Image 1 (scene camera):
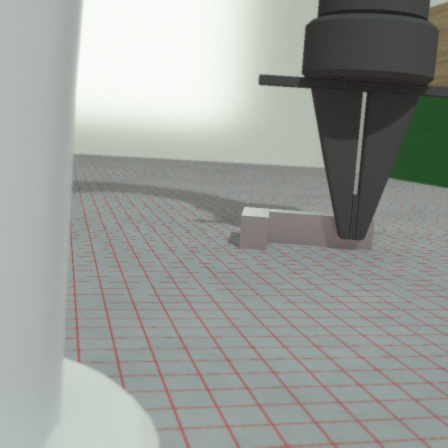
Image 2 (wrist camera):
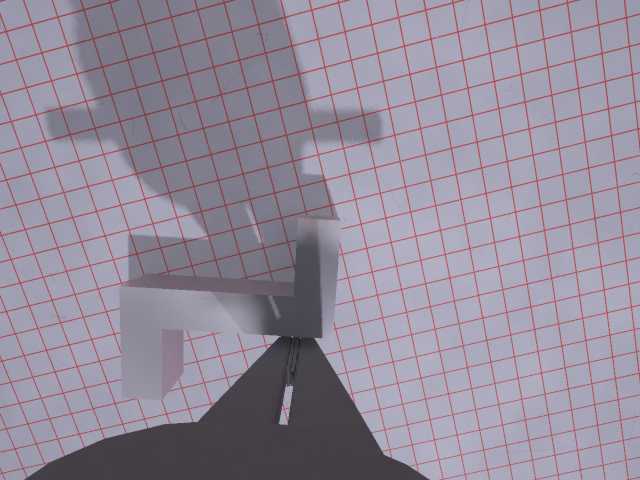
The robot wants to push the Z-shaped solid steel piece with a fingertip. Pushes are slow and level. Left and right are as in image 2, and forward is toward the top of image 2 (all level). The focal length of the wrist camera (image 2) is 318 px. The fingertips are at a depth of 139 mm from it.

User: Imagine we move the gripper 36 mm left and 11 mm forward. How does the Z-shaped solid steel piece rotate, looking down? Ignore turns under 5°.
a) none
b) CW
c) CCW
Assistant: a

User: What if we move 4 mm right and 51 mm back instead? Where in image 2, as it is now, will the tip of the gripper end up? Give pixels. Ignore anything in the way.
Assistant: [306, 446]
